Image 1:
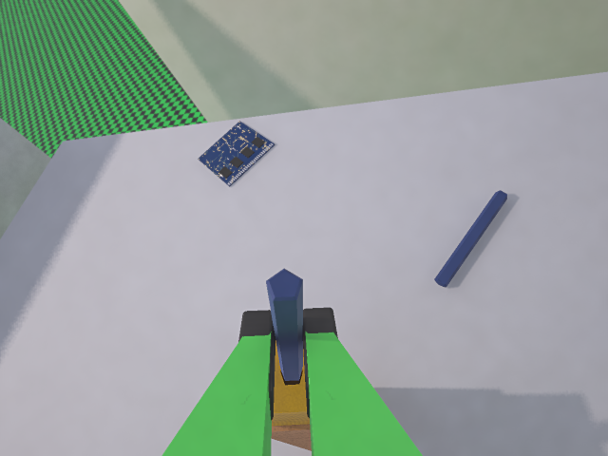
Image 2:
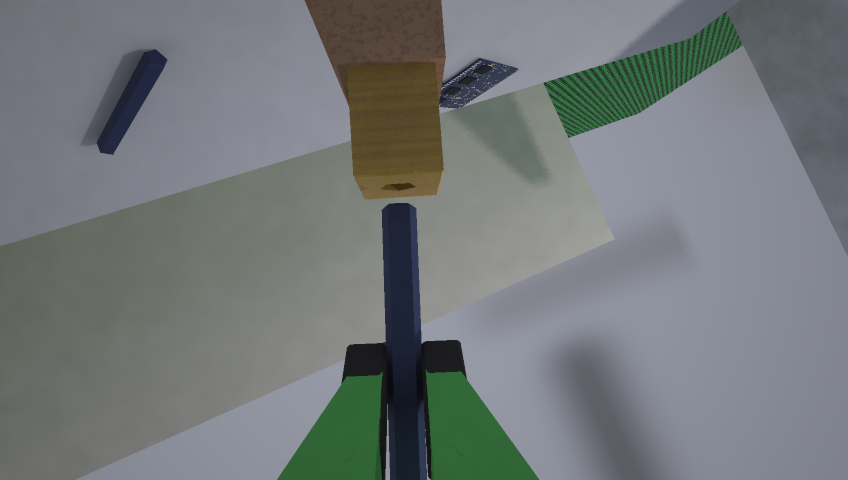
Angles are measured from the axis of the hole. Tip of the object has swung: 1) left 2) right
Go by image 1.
1
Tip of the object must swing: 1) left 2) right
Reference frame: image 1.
2
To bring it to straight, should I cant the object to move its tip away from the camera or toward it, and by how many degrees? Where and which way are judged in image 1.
Tip toward the camera, 2°
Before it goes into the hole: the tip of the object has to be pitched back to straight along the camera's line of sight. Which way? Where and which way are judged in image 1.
Toward the lens
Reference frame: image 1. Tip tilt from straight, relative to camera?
2° away from the camera.
